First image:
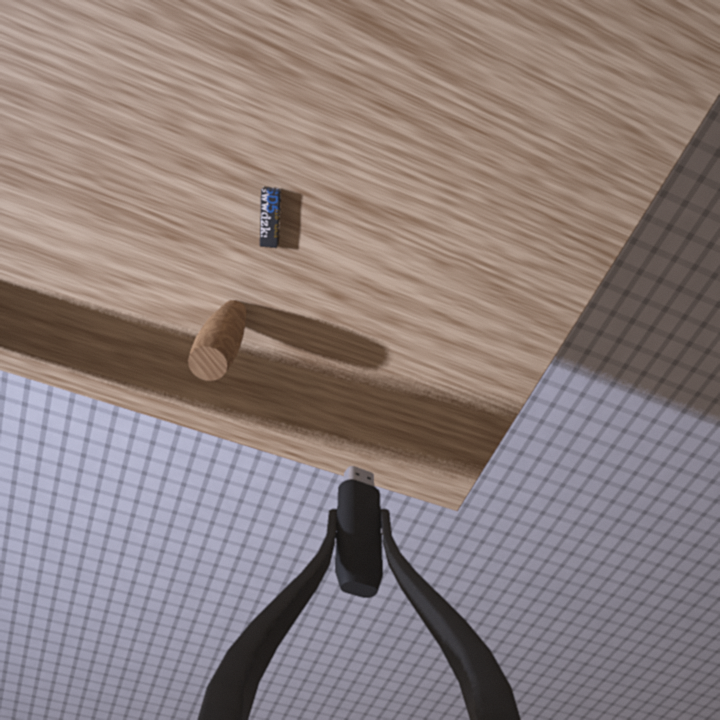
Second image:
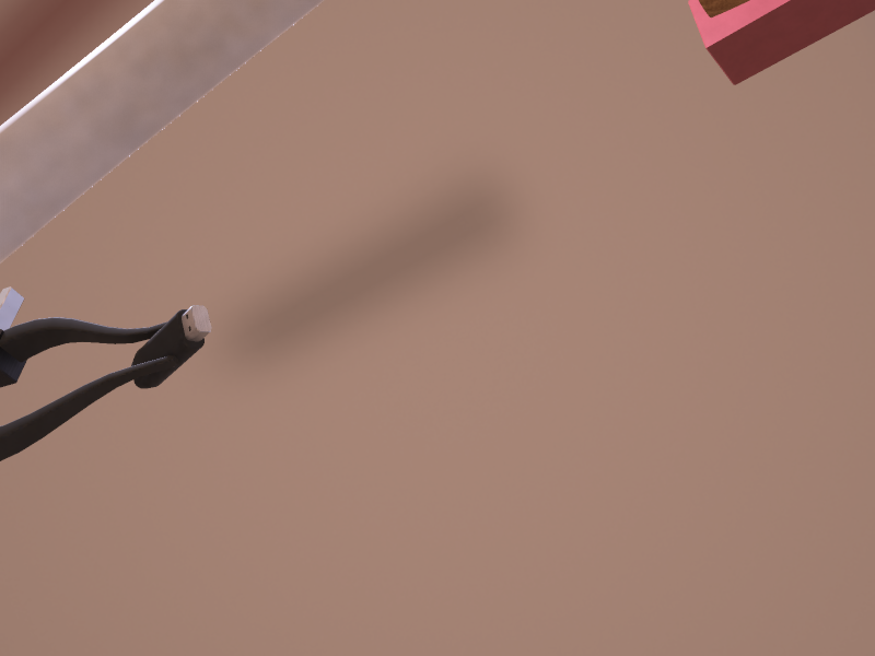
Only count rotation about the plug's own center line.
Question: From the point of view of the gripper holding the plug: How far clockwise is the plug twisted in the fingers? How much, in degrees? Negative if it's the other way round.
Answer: 28

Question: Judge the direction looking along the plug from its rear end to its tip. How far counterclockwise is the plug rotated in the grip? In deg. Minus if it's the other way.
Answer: -28
